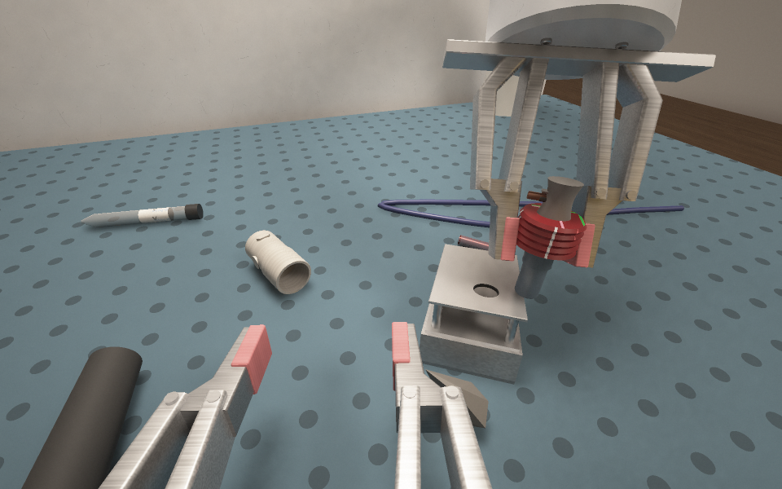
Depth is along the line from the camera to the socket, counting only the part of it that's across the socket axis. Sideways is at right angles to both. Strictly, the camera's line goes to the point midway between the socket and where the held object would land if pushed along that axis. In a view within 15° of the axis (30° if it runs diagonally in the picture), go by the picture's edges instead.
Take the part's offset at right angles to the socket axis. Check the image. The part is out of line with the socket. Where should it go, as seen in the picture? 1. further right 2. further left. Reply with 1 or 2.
2
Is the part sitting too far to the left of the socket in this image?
No
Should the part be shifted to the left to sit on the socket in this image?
Yes
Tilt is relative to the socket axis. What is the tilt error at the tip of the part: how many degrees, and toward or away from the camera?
4° away from the camera
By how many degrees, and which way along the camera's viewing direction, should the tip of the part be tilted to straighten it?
4° toward the camera
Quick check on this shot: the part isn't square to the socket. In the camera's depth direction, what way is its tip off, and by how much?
Away from the camera, 4°
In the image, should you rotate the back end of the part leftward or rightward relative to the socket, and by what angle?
Leftward, 4°
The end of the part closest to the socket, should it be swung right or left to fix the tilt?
It should be swung right.
